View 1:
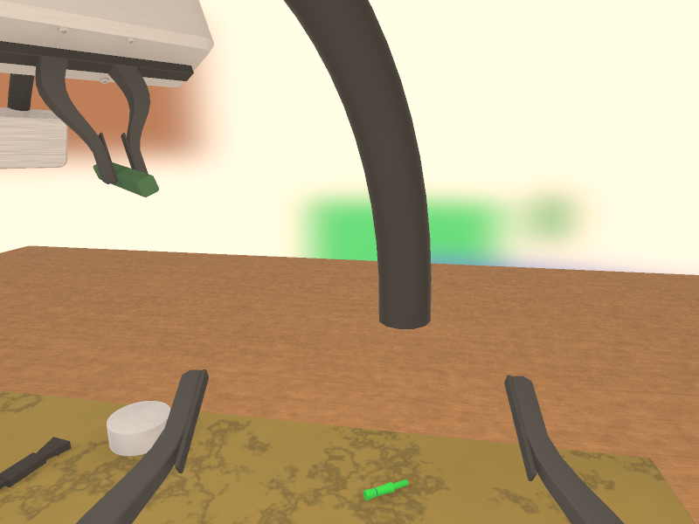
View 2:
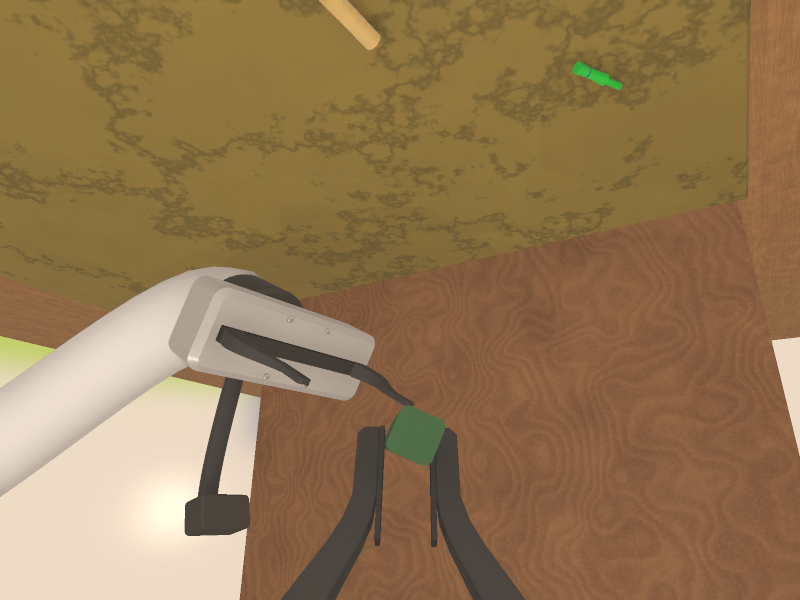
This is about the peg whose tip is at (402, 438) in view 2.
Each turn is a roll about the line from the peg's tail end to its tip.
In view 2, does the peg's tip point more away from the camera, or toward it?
Away
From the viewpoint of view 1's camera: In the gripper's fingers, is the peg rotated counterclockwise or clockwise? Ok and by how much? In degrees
22° counterclockwise
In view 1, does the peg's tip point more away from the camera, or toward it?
Toward
